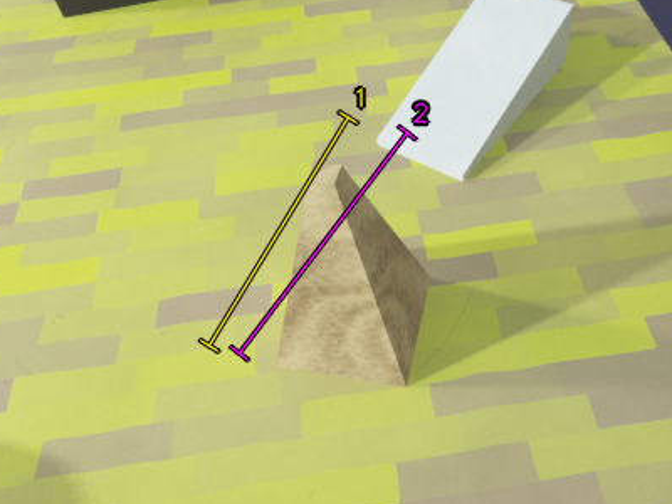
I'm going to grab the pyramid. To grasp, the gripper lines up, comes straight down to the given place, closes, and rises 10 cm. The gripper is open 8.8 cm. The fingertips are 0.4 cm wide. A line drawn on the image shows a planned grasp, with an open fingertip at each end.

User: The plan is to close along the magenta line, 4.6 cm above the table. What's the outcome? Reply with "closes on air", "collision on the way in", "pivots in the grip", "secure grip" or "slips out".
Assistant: secure grip
